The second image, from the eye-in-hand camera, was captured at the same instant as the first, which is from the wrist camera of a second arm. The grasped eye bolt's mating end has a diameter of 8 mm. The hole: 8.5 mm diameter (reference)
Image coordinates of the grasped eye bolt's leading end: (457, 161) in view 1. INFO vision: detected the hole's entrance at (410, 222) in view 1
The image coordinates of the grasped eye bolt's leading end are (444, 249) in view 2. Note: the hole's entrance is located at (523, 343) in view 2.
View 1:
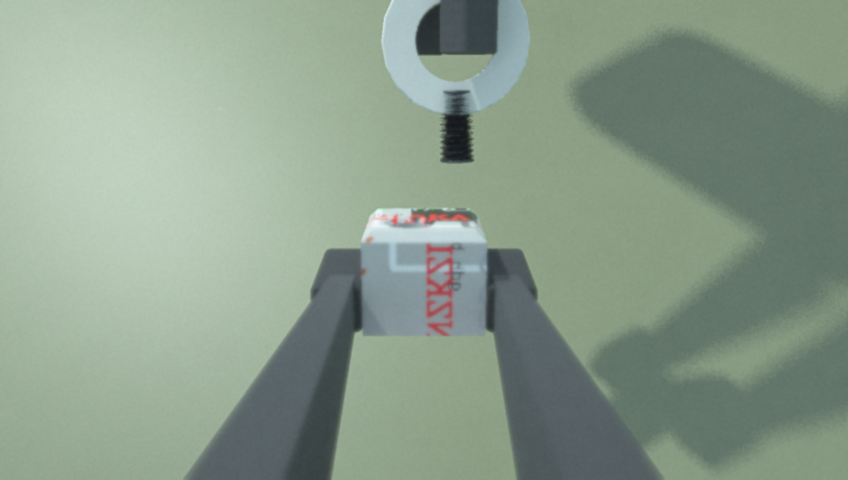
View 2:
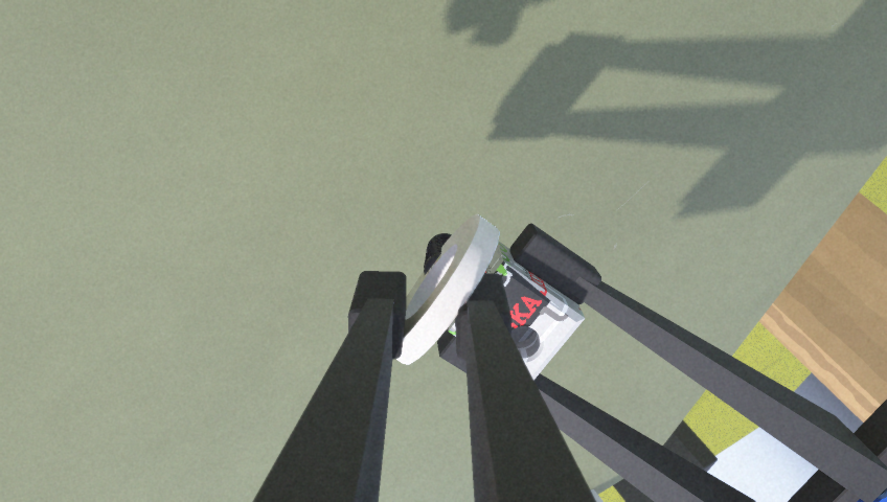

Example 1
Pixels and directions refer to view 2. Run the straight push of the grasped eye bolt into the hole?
No. Swing the grasped eye bolt's rear end 2 degrees to the right, pivoting on its tip. Shift the grasped eye bolt 14.5 mm to the right and 29.2 mm further from the camera. Then guide it straight in.
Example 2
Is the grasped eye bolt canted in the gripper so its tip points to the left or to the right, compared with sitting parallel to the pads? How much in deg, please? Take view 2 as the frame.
right, 2 degrees
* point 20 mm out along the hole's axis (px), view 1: (410, 115)
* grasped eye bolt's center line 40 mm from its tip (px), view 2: (438, 314)
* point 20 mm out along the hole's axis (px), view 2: (532, 379)
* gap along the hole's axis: 7.6 mm
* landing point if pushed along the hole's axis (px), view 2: (444, 239)
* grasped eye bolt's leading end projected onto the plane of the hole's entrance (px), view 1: (456, 195)
